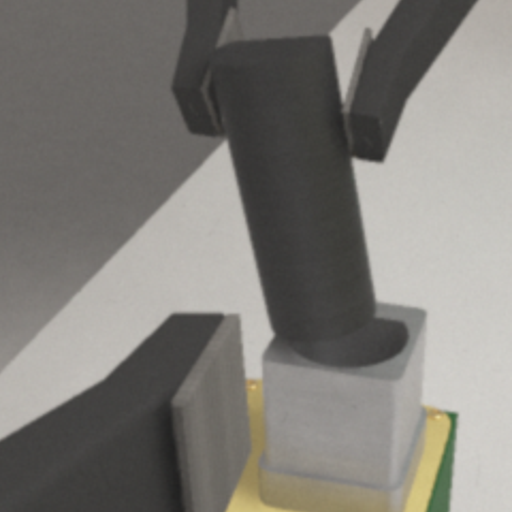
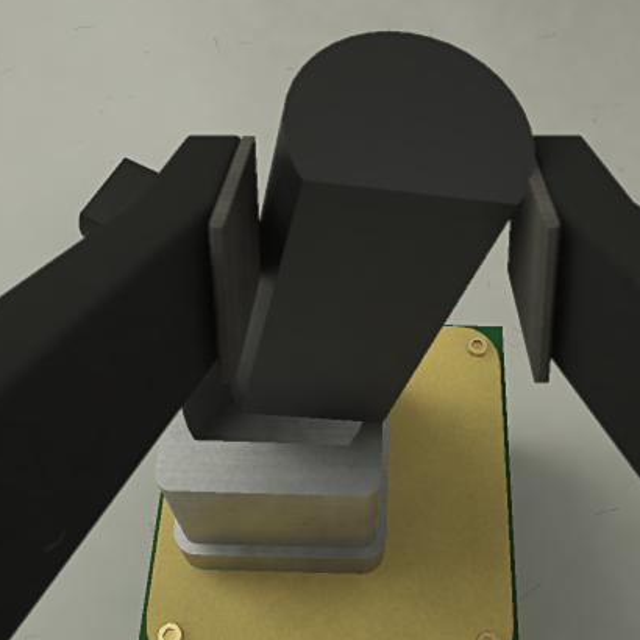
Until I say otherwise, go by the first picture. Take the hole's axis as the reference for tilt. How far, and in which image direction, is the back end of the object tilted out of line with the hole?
10° to the left
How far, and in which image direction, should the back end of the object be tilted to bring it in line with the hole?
10° to the right
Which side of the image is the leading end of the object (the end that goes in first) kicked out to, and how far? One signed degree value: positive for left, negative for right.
-10°
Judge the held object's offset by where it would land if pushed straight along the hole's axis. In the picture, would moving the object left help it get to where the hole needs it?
No
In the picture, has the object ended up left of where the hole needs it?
Yes
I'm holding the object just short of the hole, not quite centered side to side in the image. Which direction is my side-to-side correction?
Rightward.
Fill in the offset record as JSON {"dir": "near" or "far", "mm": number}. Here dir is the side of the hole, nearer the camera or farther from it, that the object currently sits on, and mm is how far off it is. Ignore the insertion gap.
{"dir": "far", "mm": 1.3}
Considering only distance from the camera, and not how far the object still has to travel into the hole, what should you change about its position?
Move it closer to the camera
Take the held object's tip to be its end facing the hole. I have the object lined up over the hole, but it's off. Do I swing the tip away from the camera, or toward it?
Away from the camera.
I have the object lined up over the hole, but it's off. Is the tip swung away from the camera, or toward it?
Toward the camera.
